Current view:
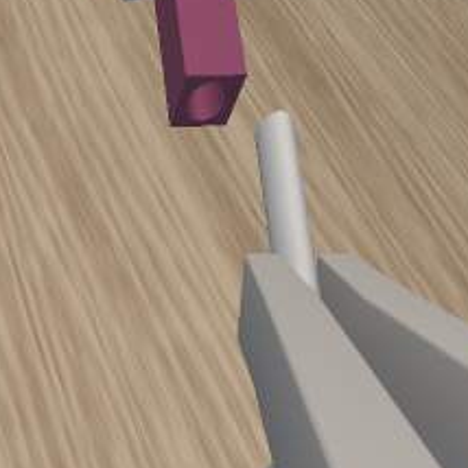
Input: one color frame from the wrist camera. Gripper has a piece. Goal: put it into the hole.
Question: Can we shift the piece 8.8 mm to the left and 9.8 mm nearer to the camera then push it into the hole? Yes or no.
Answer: Yes. It's already straight, so go ahead.

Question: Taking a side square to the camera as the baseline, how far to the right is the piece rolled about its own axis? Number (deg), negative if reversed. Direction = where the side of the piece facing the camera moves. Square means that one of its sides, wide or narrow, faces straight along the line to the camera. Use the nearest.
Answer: 20

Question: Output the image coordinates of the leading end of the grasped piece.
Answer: [273, 126]

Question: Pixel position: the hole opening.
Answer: [206, 101]

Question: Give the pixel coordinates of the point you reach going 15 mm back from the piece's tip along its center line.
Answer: [286, 213]

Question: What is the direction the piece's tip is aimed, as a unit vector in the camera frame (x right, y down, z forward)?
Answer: [0.00, -0.91, 0.41]

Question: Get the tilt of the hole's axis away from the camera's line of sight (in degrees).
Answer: 57

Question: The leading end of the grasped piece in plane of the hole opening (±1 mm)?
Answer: Yes

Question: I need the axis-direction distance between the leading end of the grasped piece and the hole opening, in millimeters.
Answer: 0.2

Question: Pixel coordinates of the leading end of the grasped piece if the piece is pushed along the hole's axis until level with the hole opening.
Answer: [273, 124]

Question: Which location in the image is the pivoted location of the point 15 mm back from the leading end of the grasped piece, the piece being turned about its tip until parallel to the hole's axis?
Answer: [288, 214]
